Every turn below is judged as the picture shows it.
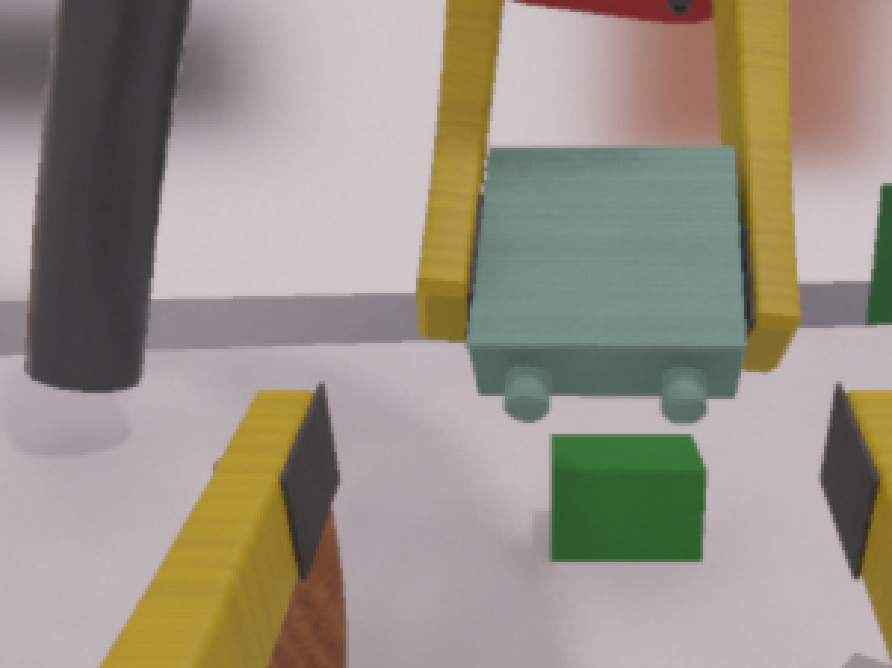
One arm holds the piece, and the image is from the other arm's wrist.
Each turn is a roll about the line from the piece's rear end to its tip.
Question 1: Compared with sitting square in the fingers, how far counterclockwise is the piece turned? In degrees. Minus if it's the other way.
9.0

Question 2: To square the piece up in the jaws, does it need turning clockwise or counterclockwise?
clockwise
